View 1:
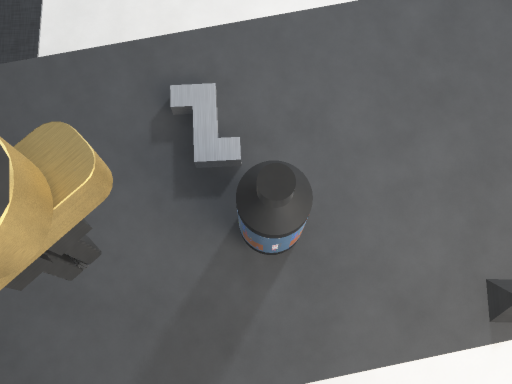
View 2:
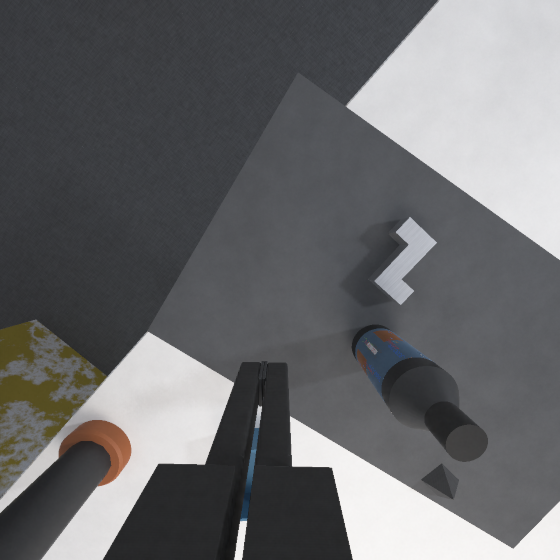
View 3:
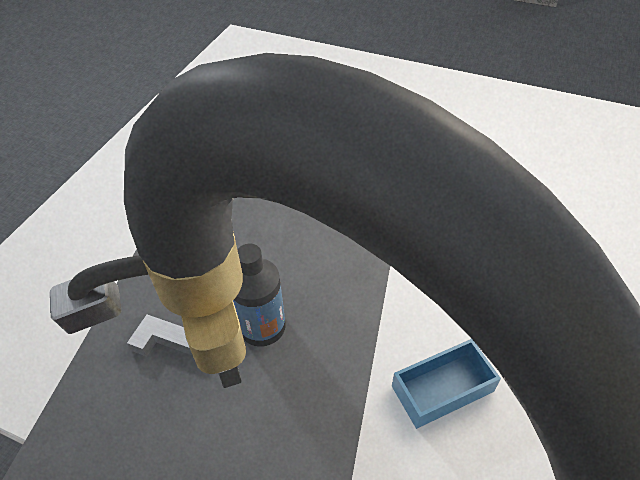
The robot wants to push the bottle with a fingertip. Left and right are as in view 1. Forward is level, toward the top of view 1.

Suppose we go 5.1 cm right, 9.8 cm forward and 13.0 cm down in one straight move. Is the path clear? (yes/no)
yes
